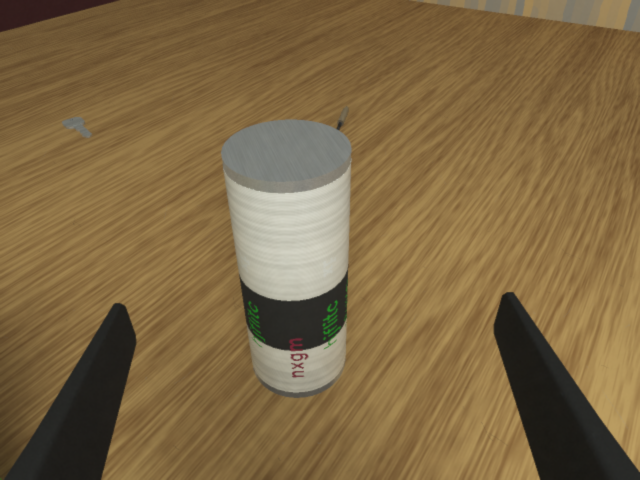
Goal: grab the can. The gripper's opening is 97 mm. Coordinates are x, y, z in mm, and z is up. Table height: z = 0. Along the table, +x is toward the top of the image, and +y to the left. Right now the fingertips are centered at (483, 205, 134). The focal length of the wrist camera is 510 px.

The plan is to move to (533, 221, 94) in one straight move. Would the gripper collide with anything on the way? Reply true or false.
false

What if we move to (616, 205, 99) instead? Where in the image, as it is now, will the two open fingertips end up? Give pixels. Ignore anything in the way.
(224, 175) and (413, 170)

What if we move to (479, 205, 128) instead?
(133, 348) and (498, 337)
